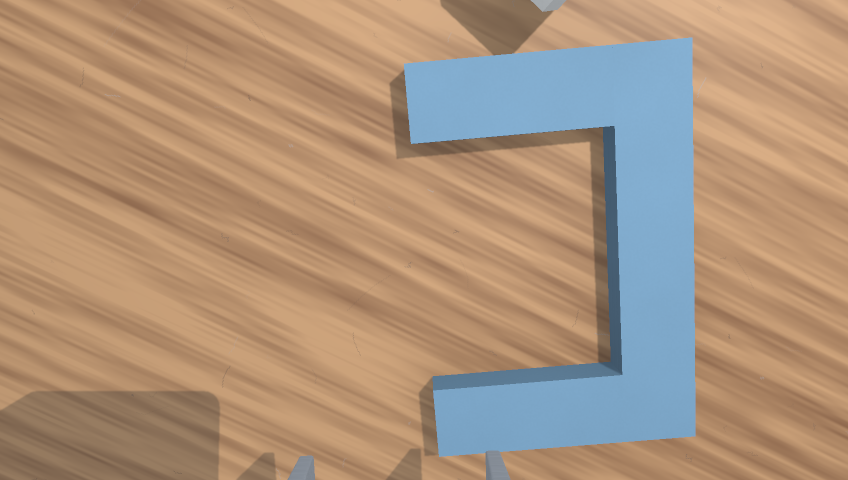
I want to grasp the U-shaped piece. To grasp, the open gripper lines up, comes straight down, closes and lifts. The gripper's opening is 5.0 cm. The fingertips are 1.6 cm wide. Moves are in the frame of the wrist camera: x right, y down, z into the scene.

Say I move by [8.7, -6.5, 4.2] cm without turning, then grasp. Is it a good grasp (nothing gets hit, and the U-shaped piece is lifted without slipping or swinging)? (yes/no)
yes
